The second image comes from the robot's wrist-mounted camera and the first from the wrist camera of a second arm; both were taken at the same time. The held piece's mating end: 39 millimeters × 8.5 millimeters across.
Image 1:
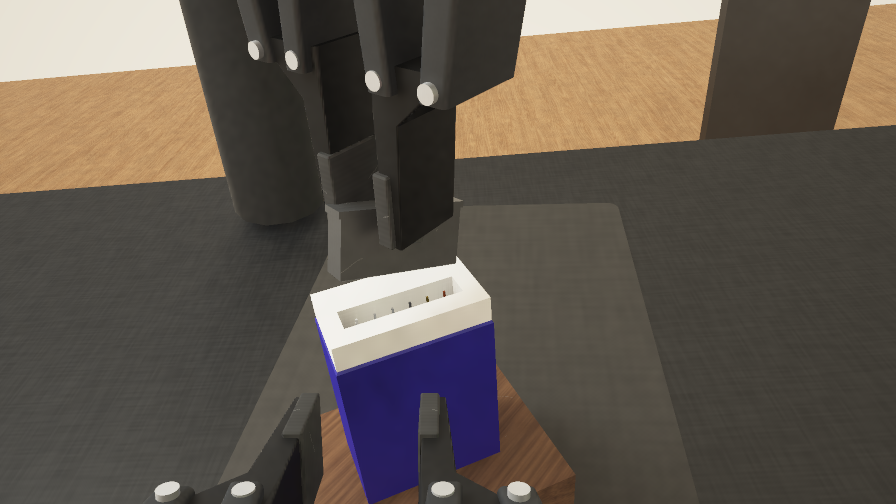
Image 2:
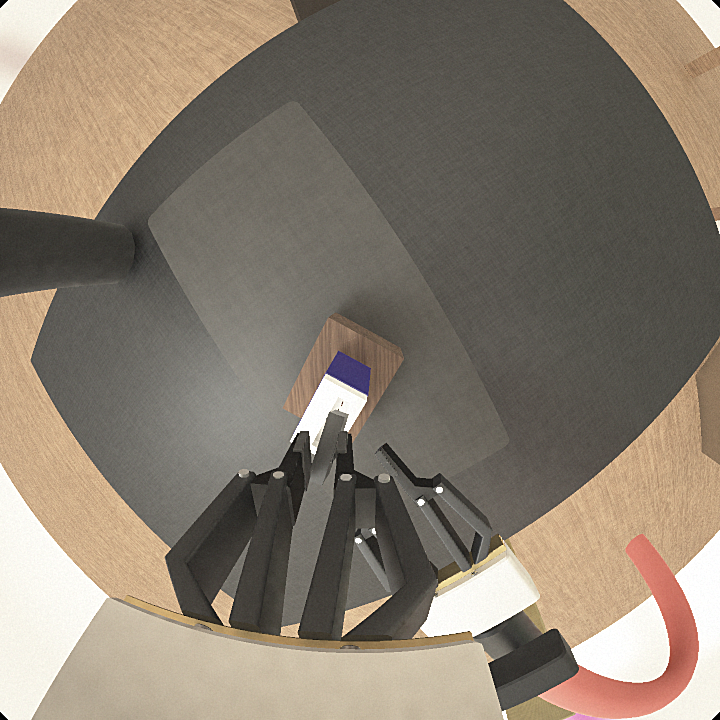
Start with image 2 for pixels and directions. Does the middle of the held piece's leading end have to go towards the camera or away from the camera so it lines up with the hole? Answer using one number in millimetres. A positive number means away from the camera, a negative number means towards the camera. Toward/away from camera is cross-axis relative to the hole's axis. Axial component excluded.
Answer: -2.2
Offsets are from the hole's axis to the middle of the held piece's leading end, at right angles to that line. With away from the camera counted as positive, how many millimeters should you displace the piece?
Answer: -2.2 mm
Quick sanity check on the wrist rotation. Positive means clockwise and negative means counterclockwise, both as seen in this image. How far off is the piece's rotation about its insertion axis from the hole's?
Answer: -12°
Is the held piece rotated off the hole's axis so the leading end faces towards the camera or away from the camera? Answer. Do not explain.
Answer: away
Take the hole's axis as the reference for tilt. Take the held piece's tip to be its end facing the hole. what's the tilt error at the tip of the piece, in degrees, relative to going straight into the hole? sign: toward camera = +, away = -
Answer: -16°
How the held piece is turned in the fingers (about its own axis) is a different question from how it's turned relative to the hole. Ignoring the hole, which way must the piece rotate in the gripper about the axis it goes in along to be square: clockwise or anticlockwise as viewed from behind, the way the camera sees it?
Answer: anticlockwise
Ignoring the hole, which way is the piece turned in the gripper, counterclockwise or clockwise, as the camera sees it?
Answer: It's turned clockwise in the gripper.
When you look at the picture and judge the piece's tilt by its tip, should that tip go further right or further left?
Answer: The tip should go further left.
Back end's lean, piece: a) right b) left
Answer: b
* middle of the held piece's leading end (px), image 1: [394, 268]
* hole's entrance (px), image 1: [400, 301]
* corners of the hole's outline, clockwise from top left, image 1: [336, 312], [451, 276], [463, 290], [344, 329]
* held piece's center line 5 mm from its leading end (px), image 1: [395, 252]
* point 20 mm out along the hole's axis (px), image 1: [392, 249]
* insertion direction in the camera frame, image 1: [0.09, 0.83, 0.55]
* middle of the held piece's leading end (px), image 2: [332, 442]
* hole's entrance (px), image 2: [330, 425]
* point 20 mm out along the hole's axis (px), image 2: [325, 440]
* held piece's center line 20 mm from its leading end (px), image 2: [325, 449]
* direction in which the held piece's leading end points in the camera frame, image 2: [0.10, 0.06, 0.99]
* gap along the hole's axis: 16.2 mm
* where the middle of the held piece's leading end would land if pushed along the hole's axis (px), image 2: [335, 430]
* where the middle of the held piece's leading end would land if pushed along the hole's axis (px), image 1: [401, 310]
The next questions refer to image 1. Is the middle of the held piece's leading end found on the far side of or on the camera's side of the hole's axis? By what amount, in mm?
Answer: camera's side, 4.7 mm
